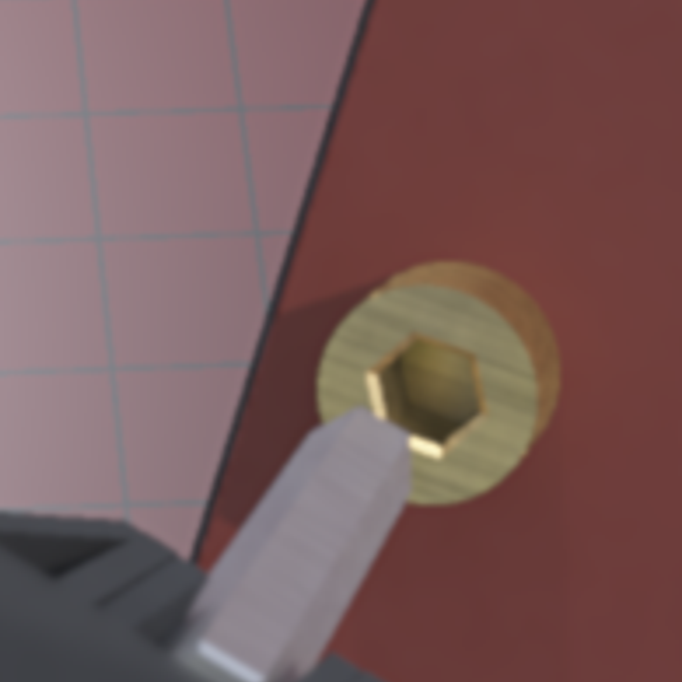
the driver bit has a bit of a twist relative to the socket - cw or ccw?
cw
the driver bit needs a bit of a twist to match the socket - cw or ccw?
ccw
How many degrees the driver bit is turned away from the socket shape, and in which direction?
12° clockwise
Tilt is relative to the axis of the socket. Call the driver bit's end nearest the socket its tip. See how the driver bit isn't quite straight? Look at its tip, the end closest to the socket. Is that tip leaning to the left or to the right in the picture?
Left
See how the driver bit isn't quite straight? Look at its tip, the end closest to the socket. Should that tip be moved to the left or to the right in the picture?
Right
